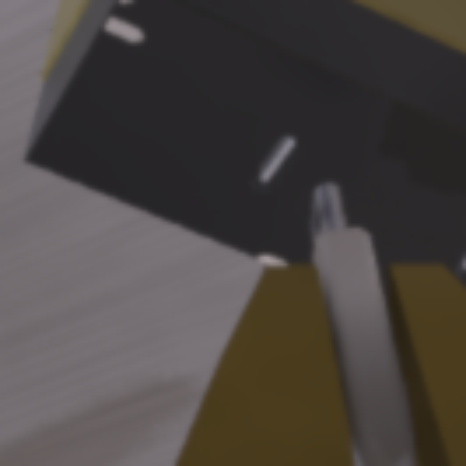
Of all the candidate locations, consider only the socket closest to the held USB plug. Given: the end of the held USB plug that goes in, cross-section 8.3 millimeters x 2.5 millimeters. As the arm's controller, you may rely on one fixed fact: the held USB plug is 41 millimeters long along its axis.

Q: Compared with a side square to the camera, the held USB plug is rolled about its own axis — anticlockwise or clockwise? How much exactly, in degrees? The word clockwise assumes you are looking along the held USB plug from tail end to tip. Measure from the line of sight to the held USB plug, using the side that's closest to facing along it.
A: 11.0° clockwise
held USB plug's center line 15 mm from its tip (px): (352, 338)

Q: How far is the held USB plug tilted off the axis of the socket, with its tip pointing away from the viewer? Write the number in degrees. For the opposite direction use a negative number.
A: -12.8
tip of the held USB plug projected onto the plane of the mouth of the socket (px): (325, 125)

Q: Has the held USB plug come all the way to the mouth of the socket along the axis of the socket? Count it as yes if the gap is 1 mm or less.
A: no
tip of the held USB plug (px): (323, 206)

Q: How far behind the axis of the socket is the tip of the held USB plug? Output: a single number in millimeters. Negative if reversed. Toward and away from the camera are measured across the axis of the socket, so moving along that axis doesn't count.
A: -6

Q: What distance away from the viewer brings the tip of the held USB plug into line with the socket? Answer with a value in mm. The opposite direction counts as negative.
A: 6

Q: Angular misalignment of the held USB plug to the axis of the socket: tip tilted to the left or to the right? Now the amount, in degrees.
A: 11.0° left

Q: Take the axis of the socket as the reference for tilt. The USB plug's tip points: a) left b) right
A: a
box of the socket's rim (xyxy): [251, 136, 305, 193]

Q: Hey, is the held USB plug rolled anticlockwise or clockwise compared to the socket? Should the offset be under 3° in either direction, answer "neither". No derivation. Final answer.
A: anticlockwise
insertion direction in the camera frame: [0.08, -0.63, 0.77]
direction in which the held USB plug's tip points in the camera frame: [-0.12, -0.78, 0.61]
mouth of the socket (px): (277, 165)
